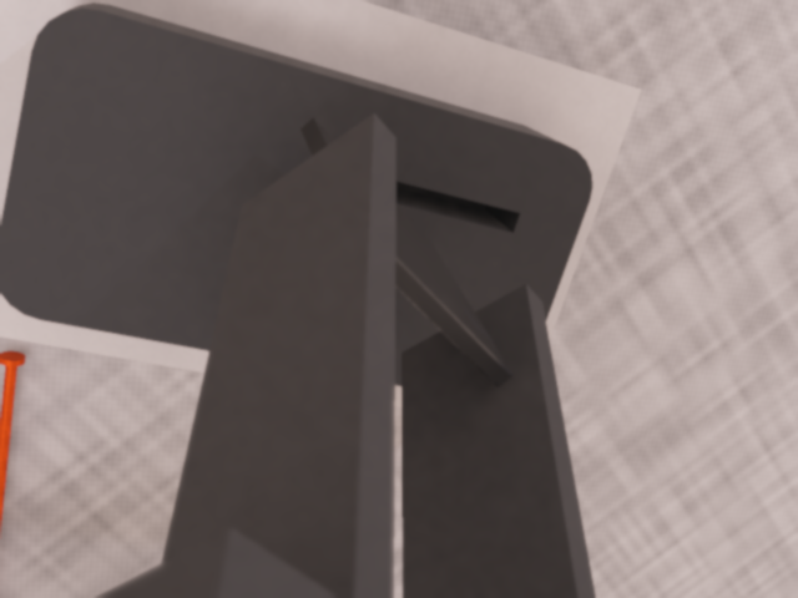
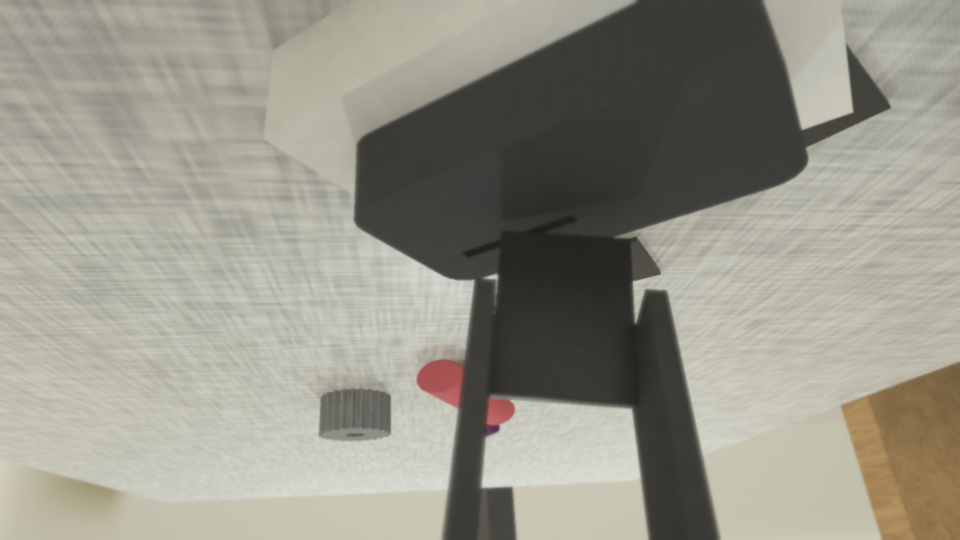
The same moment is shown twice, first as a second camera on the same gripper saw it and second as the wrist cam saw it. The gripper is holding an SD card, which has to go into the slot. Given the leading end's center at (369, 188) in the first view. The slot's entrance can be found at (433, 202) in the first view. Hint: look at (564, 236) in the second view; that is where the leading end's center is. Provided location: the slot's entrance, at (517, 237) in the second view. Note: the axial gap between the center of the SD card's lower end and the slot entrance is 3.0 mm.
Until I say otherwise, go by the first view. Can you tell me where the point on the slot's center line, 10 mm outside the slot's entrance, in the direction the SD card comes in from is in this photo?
(454, 221)
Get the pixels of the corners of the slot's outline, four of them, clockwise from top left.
(348, 168), (520, 213), (513, 233), (342, 190)
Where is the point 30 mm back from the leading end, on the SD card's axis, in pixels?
(432, 304)
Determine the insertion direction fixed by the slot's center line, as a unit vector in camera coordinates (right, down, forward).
[-0.22, -0.34, 0.91]
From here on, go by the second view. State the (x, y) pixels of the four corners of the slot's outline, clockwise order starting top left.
(460, 252), (572, 215), (578, 221), (468, 257)
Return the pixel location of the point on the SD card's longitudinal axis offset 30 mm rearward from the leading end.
(563, 390)
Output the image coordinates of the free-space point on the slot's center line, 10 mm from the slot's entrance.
(521, 284)
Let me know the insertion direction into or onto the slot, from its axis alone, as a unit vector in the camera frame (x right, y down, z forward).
[-0.06, -0.90, 0.43]
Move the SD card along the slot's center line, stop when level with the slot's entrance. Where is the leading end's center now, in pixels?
(563, 222)
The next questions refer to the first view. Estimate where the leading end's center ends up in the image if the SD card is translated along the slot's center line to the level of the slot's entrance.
(364, 183)
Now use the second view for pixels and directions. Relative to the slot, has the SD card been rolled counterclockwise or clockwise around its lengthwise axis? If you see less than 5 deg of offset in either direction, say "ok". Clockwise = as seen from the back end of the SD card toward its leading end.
clockwise
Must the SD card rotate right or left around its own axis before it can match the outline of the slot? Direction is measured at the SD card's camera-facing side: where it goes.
left
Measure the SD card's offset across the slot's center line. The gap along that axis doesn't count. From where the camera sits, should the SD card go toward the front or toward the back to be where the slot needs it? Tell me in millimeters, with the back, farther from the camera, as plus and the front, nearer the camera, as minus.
+4 mm
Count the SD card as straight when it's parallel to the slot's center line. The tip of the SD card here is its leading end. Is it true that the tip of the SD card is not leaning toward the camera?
Yes
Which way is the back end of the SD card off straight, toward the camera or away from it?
Toward the camera, by 6°.
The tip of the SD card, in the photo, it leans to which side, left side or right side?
right
